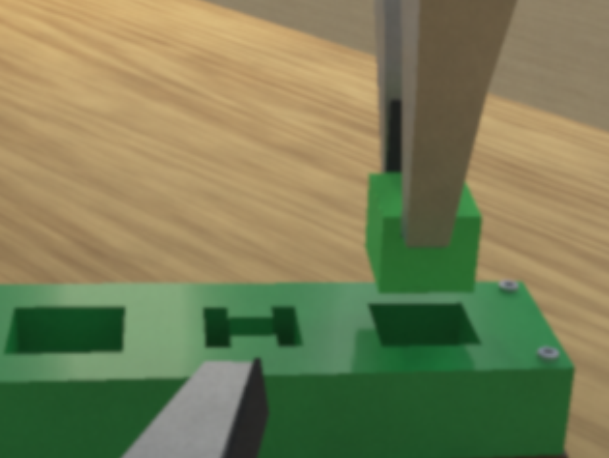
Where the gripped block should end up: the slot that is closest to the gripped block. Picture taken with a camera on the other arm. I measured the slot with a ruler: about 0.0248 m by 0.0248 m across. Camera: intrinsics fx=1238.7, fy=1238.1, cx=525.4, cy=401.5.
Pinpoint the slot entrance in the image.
(423, 323)

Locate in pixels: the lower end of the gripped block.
(418, 269)

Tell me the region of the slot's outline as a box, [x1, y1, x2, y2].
[367, 302, 482, 346]

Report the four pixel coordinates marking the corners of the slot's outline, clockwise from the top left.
(367, 303), (461, 302), (482, 344), (381, 346)

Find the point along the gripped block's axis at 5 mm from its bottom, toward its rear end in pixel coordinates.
(419, 252)

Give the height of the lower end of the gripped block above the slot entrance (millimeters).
11

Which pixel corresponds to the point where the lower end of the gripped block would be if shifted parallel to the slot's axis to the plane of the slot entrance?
(415, 308)

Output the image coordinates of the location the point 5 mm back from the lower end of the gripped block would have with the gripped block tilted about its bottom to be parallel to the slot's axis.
(419, 251)

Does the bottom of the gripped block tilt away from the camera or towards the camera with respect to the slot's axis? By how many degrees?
6° away

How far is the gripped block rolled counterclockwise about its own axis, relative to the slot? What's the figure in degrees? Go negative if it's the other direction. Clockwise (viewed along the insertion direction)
0

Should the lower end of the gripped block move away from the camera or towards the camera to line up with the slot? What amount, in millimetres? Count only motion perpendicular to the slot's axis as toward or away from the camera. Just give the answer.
9 mm towards

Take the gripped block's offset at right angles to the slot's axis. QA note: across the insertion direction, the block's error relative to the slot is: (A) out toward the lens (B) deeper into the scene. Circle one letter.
B

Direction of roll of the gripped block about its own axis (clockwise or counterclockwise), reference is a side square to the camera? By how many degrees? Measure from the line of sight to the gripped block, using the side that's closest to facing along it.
12° counterclockwise

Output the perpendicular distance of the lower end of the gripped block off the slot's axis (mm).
9
